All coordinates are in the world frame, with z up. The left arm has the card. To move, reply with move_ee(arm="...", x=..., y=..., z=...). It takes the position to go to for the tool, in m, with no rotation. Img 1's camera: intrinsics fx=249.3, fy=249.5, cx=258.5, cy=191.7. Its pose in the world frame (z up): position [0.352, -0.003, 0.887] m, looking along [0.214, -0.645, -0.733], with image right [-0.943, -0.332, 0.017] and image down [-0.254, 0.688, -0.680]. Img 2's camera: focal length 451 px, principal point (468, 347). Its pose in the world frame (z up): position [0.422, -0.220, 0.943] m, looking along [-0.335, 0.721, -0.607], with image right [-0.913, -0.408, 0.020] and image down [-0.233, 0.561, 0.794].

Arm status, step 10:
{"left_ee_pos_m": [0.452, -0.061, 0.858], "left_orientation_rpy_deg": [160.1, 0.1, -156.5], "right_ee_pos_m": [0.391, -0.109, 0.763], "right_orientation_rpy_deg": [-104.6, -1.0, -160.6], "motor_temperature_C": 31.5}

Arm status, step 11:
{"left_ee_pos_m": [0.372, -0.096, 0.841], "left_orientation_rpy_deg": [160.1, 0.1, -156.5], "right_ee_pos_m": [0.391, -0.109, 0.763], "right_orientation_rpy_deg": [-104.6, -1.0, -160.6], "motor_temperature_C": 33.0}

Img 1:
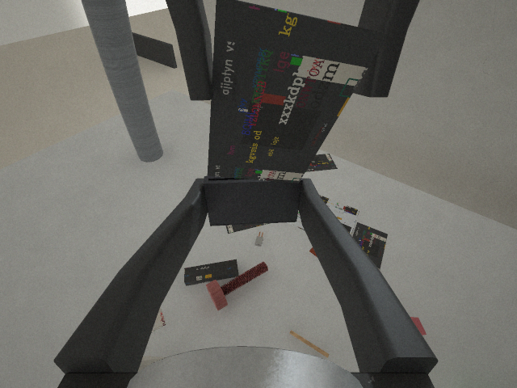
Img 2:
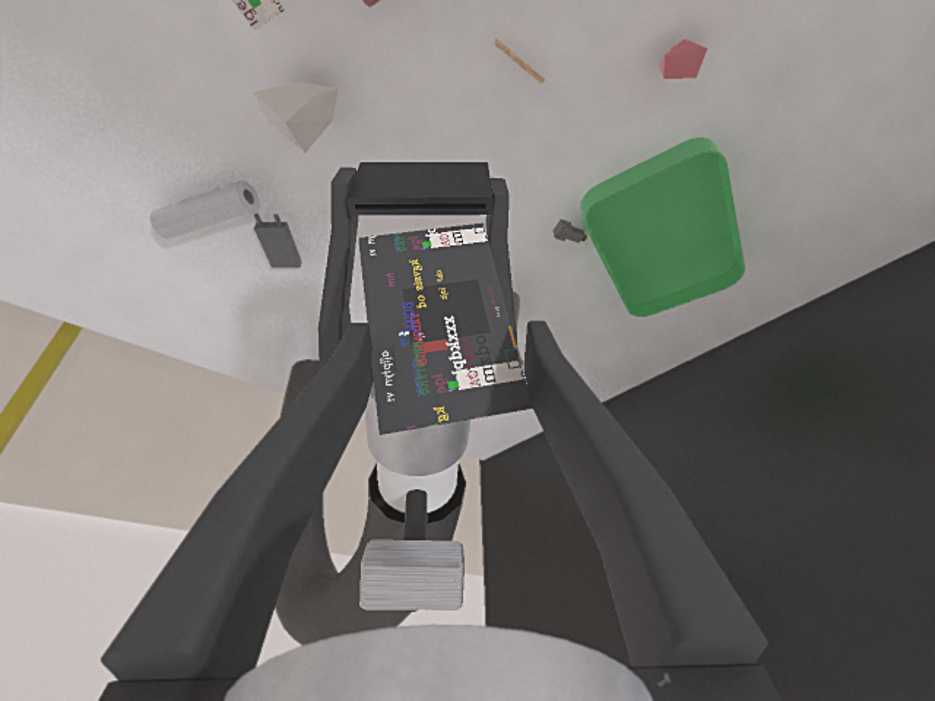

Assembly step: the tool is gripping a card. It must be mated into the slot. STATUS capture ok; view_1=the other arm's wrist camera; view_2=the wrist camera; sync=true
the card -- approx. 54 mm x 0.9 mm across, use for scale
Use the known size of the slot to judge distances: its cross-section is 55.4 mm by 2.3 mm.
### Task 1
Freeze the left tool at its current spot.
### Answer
move_ee(arm="left", x=0.372, y=-0.096, z=0.841)
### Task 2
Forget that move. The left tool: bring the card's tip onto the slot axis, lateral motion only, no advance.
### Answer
move_ee(arm="left", x=0.376, y=-0.104, z=0.840)
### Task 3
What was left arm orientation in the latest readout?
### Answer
[160.1, 0.1, -156.5]
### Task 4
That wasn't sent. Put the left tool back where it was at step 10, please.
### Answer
move_ee(arm="left", x=0.452, y=-0.061, z=0.858)
